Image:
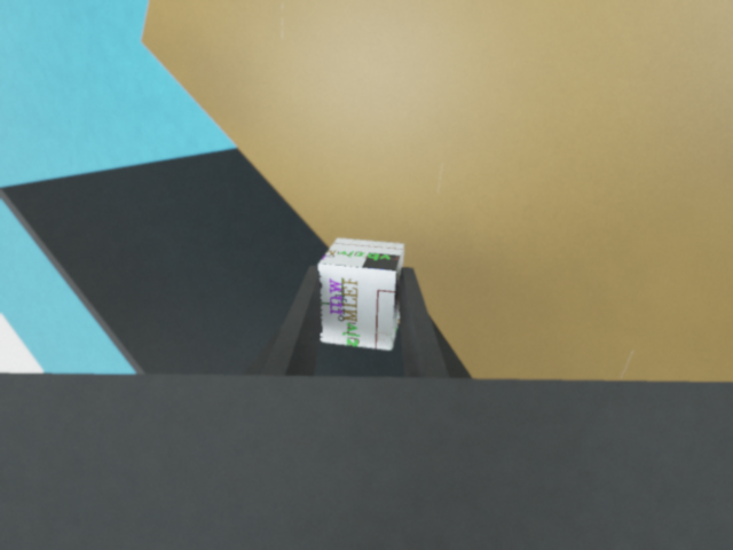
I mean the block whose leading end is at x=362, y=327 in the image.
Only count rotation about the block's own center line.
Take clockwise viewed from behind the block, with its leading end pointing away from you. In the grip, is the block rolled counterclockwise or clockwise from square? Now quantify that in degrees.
Clockwise, 10°
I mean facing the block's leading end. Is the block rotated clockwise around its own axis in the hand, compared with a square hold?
No
